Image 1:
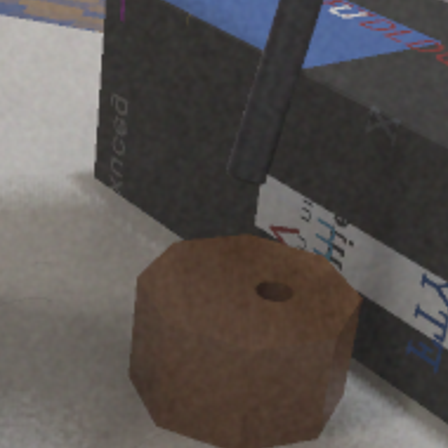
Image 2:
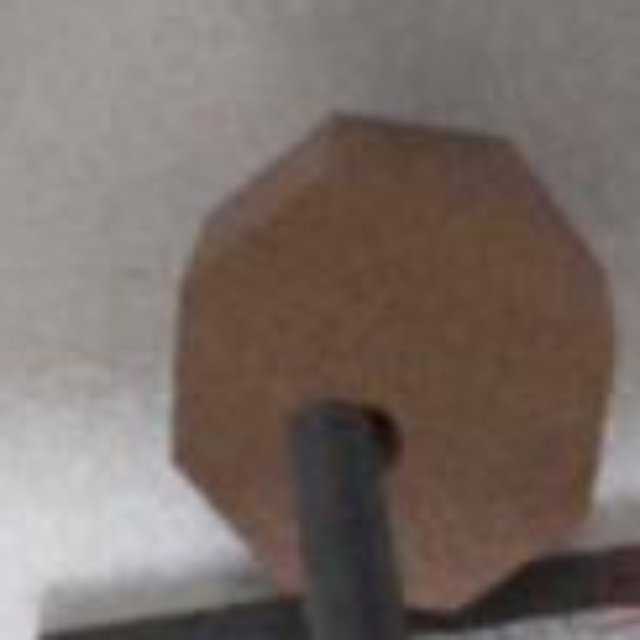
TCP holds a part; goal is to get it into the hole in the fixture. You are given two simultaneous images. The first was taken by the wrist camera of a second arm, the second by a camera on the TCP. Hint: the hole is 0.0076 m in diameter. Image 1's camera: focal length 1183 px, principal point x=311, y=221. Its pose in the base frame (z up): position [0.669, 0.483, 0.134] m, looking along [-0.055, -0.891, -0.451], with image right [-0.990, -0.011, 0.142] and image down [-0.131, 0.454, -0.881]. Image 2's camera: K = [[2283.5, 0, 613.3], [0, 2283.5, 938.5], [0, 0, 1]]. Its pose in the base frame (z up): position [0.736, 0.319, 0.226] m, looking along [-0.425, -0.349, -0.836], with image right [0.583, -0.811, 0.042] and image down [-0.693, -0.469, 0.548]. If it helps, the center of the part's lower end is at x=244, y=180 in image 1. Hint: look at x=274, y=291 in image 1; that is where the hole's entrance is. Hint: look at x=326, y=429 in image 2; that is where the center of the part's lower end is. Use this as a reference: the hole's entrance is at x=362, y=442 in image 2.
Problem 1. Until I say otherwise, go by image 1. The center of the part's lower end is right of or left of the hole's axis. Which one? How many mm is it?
left, 8.4 mm
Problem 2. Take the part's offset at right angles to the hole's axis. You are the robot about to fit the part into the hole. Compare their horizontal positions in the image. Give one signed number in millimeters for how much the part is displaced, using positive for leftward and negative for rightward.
+8.4 mm
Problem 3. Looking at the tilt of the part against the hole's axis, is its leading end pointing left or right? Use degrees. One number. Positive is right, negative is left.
-10
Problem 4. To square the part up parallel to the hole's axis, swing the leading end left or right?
right
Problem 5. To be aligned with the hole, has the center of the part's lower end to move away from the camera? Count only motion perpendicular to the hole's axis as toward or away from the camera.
yes
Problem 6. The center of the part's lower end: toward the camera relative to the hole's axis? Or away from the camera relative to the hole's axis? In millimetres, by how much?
toward, 7.5 mm
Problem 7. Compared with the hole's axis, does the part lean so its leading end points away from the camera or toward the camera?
toward
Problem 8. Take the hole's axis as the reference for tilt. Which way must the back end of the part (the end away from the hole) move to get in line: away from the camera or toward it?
Toward it
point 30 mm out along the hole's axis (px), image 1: x=295, y=151
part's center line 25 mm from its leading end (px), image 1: x=287, y=45
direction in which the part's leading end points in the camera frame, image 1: [-0.31, 0.94, 0.15]
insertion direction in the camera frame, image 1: [-0.14, 0.88, 0.45]
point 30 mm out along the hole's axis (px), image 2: x=345, y=572
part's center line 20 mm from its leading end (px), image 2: x=353, y=593
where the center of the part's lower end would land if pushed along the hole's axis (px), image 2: x=344, y=327
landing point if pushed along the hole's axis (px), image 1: x=228, y=305
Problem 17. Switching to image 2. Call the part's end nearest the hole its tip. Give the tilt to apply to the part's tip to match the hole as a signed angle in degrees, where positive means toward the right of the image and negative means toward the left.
+12°
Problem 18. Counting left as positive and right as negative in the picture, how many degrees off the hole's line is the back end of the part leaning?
-12°
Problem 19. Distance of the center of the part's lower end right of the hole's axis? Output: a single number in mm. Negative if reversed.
-3.3
